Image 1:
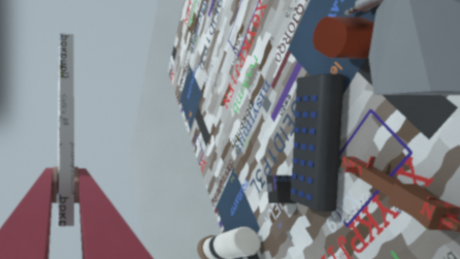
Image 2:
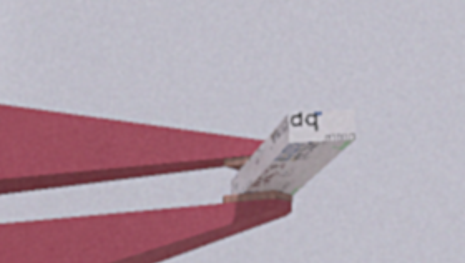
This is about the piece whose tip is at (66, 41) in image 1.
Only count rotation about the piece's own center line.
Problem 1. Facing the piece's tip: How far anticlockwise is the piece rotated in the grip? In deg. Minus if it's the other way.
4
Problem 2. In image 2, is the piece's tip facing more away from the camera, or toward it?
toward
